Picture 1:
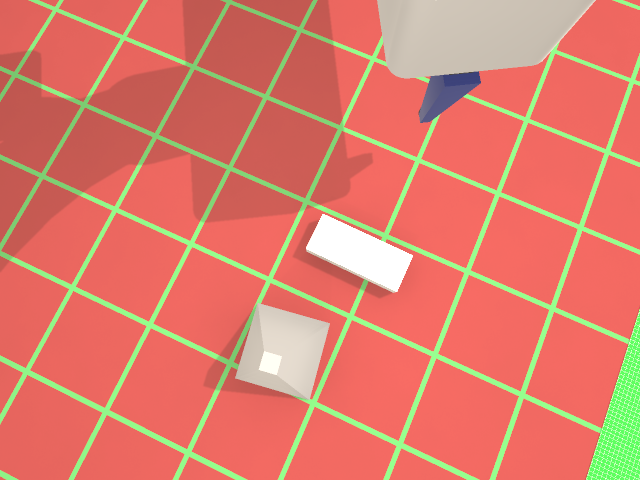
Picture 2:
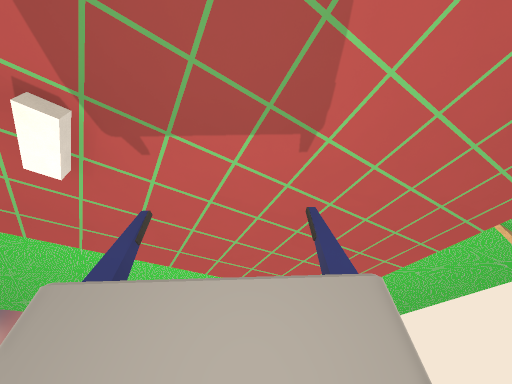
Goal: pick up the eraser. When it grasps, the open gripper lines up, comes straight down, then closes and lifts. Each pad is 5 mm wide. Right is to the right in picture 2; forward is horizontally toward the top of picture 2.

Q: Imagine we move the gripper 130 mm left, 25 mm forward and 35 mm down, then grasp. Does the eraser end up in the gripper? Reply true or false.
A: true
